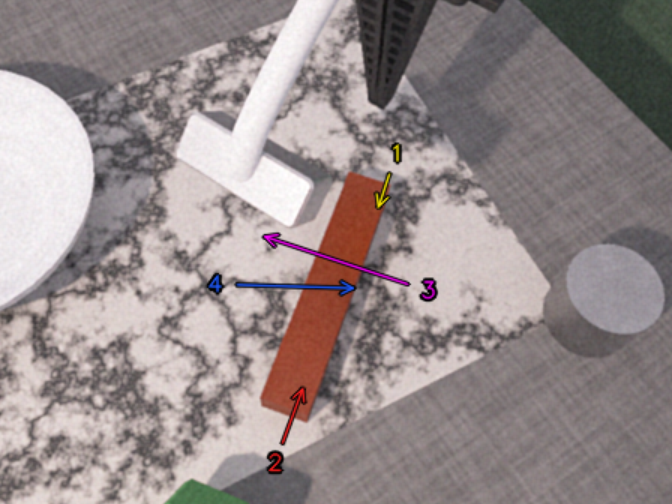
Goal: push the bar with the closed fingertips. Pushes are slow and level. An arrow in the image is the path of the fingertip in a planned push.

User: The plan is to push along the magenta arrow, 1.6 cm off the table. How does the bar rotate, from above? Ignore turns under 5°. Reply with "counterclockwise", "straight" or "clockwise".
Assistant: counterclockwise
